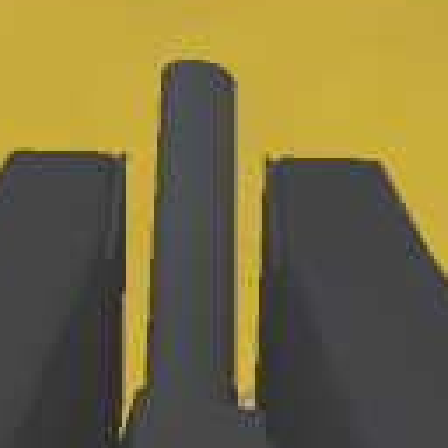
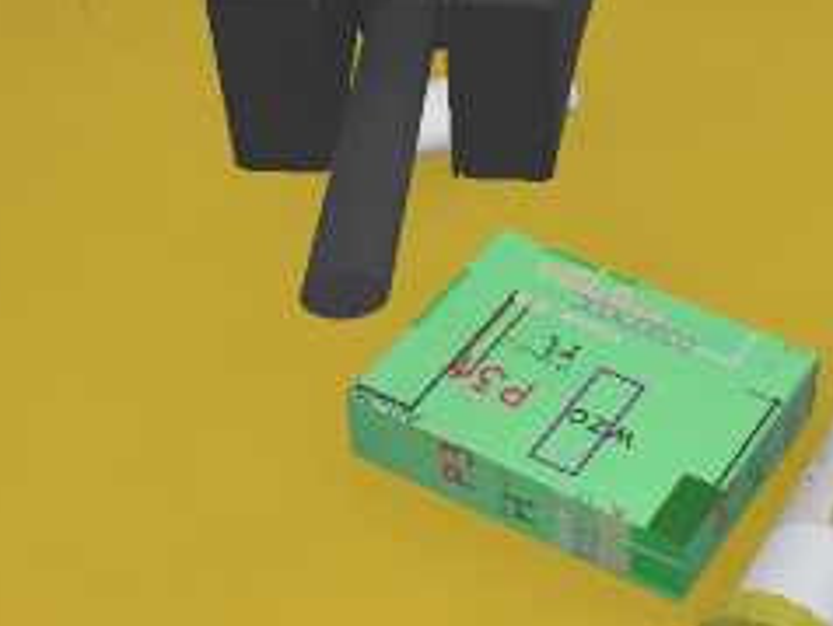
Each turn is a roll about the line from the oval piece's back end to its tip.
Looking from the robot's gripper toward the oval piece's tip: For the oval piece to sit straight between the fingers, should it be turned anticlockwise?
yes

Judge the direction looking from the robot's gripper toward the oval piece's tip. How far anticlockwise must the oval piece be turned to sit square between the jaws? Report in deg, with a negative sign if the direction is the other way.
+12

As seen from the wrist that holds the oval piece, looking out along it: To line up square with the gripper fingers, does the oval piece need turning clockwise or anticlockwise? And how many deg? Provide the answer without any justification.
12° anticlockwise

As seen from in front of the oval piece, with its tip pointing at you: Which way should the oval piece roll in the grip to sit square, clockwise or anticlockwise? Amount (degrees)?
12° clockwise
